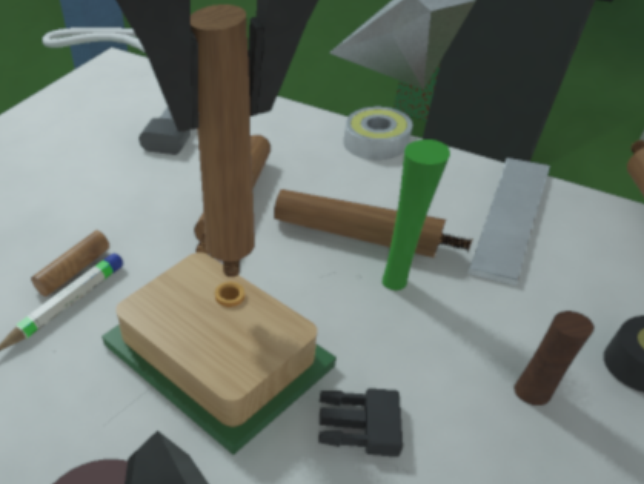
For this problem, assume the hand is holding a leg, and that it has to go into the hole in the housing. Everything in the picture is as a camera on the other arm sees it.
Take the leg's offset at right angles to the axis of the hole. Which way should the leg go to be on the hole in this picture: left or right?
left

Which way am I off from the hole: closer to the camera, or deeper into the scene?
Closer to the camera.

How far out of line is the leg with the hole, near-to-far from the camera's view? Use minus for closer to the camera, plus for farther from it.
-5 mm
